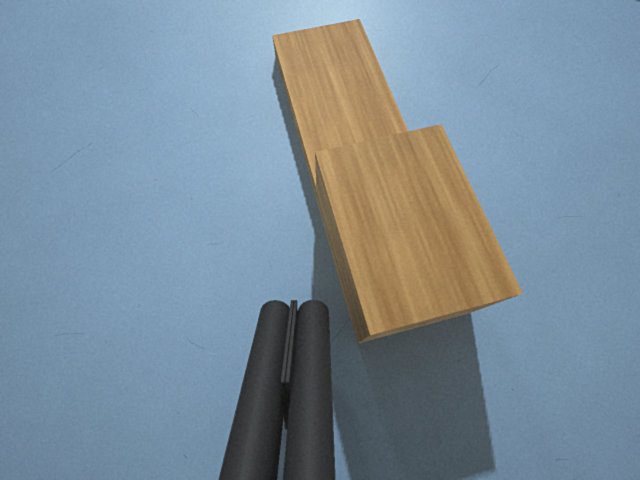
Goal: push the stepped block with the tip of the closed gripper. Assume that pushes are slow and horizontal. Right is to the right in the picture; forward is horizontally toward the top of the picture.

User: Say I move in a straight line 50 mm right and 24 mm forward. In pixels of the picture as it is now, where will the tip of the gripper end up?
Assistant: (423, 259)

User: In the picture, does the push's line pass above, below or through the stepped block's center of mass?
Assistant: Below it

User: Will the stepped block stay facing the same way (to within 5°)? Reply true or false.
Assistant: false

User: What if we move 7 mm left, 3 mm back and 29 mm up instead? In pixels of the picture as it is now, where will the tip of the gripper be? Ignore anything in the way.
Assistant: (262, 320)
